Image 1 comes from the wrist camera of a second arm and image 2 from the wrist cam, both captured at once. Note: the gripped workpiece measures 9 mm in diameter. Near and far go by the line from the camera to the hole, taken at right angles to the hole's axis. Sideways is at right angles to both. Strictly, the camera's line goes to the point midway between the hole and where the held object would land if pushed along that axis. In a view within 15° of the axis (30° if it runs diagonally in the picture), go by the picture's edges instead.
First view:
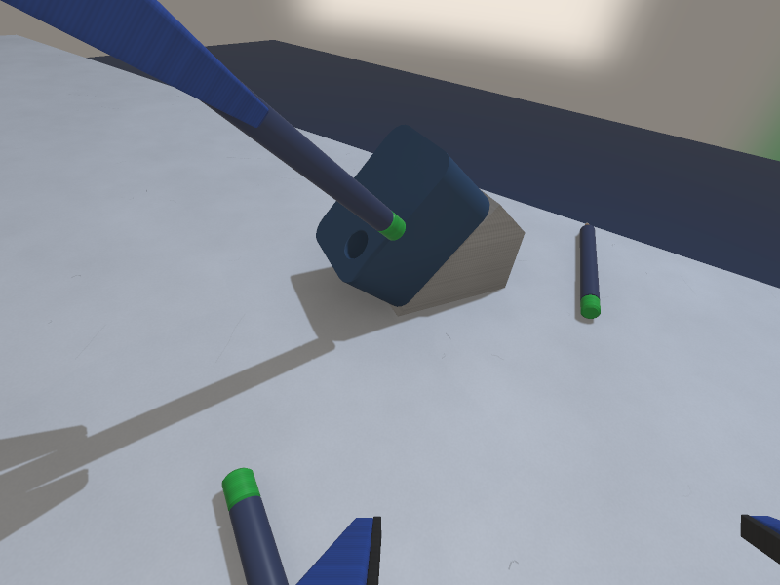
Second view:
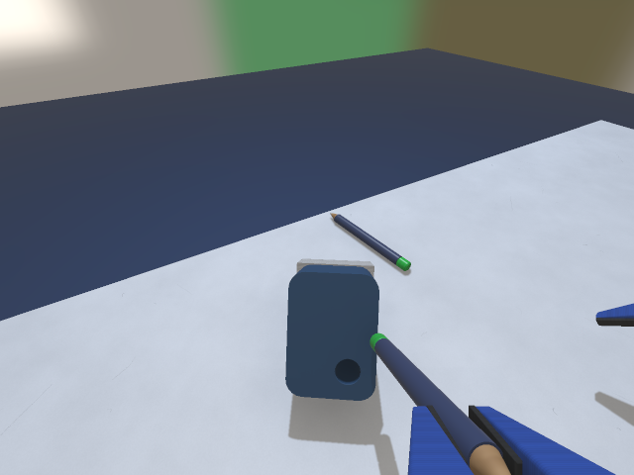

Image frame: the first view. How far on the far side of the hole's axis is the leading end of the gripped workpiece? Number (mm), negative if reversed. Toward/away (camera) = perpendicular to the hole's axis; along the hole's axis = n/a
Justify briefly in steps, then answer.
The first view: leading end at x=396, y=230, hole at x=355, y=244
The second view: leading end at x=378, y=341, hole at x=347, y=371
Let g be the gap along the axis, d the offset away from the first view's camera, and s the offset downward in the first view
s ≈ -13.6 mm
In the first view it looks -10.8 mm out along the axis: 0.8 g + 0.61 d + 0.03 s = -10.8
In the second view it looks 16.2 mm across the axis (right is positive): -0.99 d + 0.13 s = 16.2
Solving: g = 0.8 mm, d = -18.1 mm
Final answer: -18.1
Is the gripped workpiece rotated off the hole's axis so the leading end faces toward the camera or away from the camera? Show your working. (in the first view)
If it were straight, the gripped workpiece would be seen about 49° from end-on
It's seen about 40° from end-on
Its back end leans 49 - 40 = 9° toward the camera, so its leading end points away from the camera
Final answer: Away
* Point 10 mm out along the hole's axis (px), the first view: x=338, y=234
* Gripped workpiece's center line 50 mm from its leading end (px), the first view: x=307, y=160
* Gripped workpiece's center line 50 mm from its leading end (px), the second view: x=417, y=385
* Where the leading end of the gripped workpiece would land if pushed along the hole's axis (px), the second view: x=377, y=341
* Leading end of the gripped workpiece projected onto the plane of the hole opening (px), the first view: x=397, y=231
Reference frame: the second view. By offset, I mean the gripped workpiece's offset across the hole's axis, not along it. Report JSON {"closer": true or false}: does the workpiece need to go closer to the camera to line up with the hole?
{"closer": false}
